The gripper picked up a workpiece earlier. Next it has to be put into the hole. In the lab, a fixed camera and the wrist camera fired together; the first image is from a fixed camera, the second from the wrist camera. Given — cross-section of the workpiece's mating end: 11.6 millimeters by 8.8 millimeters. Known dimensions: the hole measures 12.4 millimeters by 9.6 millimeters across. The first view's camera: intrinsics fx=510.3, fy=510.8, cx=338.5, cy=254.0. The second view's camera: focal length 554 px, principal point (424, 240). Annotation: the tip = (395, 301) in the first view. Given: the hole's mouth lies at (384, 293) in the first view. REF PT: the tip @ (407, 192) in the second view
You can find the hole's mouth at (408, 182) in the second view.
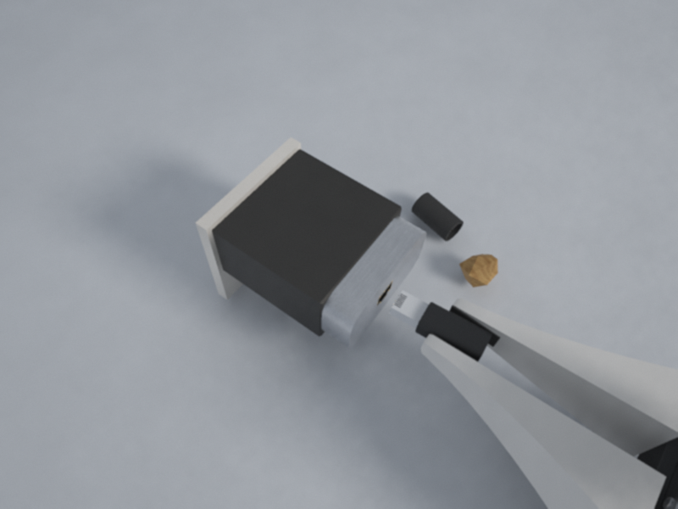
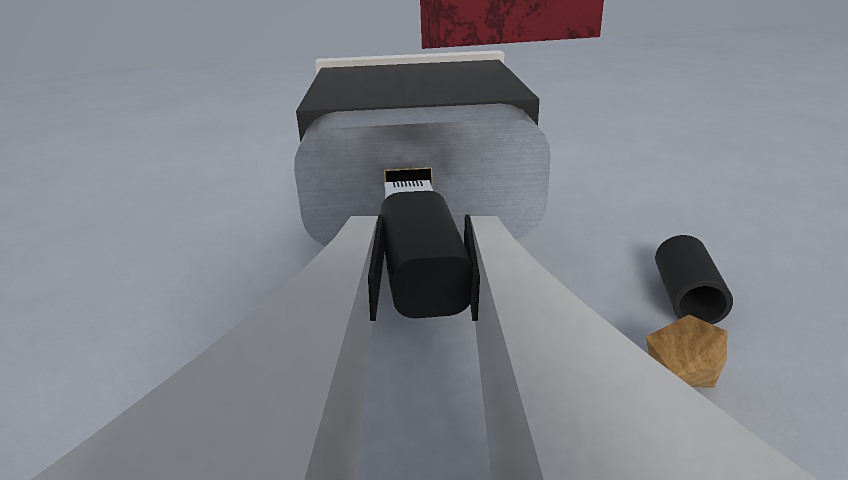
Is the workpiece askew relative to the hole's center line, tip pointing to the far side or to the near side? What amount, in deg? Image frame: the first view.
2.0° to the near side
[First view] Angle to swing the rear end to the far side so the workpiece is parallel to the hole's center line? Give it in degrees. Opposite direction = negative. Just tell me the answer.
-2.0
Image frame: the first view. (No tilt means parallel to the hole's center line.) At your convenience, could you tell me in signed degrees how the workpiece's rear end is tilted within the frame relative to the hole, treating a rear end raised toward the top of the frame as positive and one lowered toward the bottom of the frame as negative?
+3.9°
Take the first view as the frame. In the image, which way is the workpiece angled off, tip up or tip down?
Tip down
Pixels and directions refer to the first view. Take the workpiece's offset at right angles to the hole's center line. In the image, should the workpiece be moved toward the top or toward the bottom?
Top
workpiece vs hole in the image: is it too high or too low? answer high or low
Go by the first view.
low
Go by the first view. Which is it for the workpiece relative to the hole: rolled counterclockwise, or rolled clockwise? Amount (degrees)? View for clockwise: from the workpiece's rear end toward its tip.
2.0° clockwise
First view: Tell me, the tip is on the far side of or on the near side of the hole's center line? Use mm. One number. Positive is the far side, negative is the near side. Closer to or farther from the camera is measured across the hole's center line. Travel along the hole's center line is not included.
0
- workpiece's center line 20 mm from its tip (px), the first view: (431, 321)
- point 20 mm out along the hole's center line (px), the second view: (411, 213)
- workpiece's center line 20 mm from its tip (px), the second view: (416, 225)
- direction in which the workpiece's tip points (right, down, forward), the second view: [-0.13, -0.46, 0.88]
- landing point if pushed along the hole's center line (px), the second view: (406, 183)
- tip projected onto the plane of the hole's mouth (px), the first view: (383, 294)
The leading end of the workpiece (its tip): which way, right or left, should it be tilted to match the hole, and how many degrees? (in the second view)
Right, 4.4°
